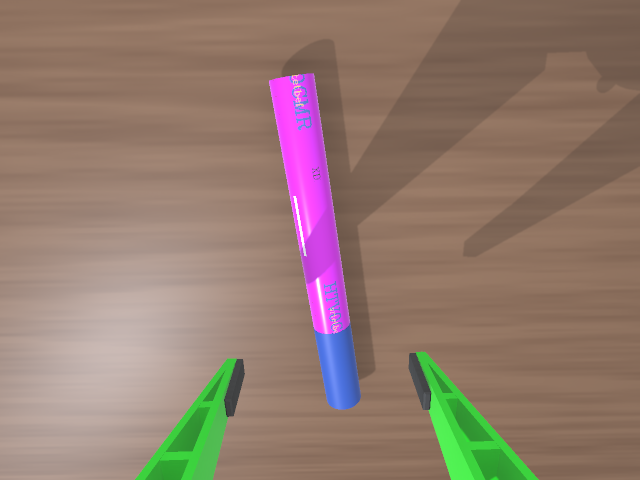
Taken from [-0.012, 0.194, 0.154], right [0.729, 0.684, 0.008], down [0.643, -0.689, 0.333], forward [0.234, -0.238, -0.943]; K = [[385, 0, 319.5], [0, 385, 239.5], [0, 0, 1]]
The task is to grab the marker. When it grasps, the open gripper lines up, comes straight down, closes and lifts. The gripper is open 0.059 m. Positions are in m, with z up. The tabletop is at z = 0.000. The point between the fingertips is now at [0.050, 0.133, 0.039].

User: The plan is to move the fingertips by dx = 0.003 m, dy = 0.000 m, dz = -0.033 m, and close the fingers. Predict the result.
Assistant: It's held firmly, and lifts cleanly.
